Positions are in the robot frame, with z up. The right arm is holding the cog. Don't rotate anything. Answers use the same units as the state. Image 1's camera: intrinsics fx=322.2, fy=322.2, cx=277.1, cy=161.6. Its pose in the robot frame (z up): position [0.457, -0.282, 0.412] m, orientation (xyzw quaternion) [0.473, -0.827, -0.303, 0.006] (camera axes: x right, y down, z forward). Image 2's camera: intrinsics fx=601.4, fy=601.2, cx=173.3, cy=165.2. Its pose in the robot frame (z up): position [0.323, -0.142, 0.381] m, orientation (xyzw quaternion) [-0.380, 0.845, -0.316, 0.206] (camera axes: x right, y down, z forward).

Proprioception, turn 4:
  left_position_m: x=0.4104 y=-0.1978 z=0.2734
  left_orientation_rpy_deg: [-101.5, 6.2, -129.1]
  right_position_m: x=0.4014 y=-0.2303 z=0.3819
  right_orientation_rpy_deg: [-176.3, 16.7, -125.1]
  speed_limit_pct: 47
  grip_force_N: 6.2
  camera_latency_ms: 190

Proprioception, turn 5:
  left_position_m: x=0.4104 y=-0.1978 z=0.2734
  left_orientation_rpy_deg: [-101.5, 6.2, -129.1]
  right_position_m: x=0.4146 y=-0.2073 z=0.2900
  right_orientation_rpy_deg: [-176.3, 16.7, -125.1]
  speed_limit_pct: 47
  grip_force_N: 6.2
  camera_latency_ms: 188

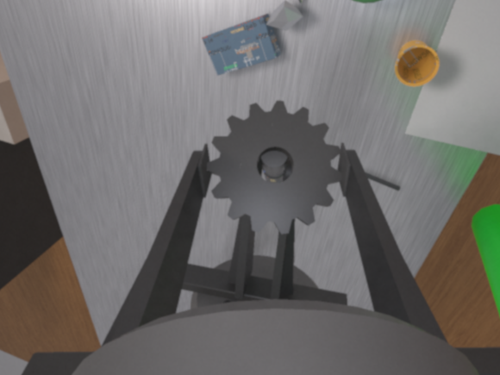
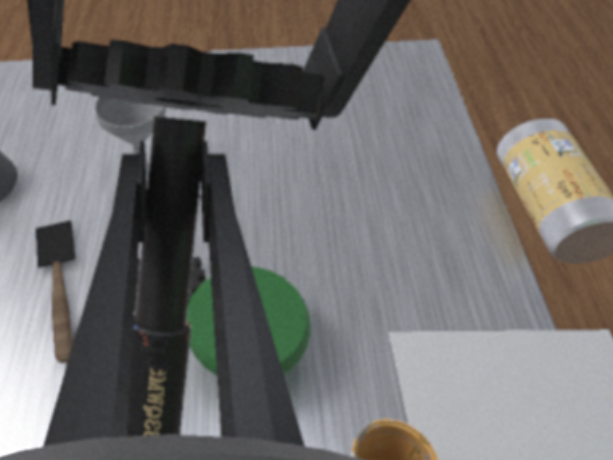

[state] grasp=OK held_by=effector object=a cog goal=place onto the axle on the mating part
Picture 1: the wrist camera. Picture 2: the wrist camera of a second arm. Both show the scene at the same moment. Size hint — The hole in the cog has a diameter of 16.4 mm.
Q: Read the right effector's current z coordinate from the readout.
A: 0.2900
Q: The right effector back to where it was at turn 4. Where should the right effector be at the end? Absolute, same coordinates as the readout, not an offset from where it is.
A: x=0.4014 y=-0.2303 z=0.3819
